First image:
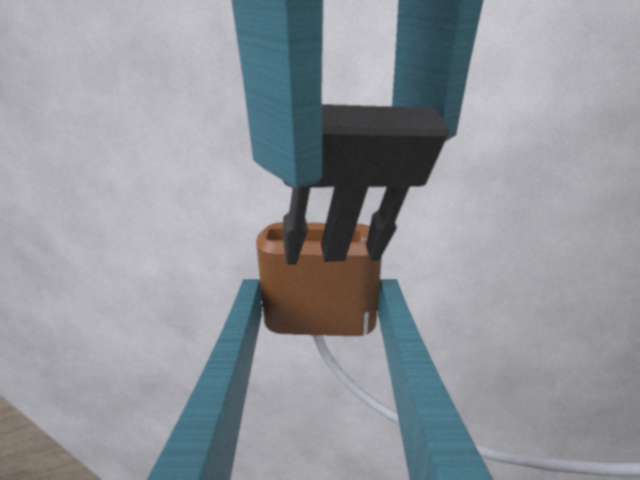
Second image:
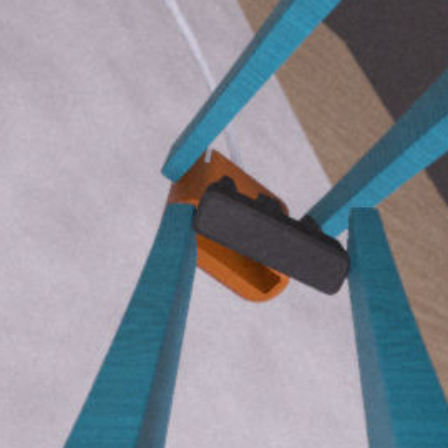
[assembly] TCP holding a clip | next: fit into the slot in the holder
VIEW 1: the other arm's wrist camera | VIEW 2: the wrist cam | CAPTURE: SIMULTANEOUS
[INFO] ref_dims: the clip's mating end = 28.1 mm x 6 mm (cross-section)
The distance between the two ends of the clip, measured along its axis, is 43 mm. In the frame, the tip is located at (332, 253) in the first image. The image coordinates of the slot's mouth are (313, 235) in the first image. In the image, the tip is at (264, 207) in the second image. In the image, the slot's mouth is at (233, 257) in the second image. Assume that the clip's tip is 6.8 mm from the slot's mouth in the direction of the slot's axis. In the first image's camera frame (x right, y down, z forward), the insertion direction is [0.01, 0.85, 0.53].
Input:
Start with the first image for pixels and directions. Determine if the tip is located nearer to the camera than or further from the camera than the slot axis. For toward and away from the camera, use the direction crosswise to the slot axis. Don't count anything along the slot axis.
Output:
nearer

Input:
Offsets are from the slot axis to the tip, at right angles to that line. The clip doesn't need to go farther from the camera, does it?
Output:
Yes, it does.

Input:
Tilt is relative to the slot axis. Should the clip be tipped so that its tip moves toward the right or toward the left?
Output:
Its tip should move toward the right.

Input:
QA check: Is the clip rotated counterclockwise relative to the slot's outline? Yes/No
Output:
Yes

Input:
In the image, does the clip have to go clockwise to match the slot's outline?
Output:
Yes.

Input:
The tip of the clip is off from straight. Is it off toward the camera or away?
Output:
away

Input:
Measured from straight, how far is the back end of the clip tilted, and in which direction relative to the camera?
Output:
18°, toward the camera

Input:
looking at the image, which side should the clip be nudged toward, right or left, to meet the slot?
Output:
left

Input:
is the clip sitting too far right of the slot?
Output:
yes

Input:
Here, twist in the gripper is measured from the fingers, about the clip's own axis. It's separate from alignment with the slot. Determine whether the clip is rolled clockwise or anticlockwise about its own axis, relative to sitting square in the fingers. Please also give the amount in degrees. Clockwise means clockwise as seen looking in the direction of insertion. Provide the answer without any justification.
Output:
clockwise, 25°
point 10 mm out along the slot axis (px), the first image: (313, 206)
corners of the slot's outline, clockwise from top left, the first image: (268, 228), (360, 230), (361, 242), (265, 240)
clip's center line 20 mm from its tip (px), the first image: (347, 200)
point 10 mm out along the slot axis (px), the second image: (231, 279)
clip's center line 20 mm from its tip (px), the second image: (267, 222)
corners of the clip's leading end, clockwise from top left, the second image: (224, 174), (314, 218), (303, 239), (213, 195)
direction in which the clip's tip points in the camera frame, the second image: [-0.06, -0.09, 0.99]
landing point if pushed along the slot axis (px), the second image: (264, 194)
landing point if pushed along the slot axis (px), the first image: (332, 274)

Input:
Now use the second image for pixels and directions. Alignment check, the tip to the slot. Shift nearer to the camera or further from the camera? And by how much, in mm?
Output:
further, 20.2 mm

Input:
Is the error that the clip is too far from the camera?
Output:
No
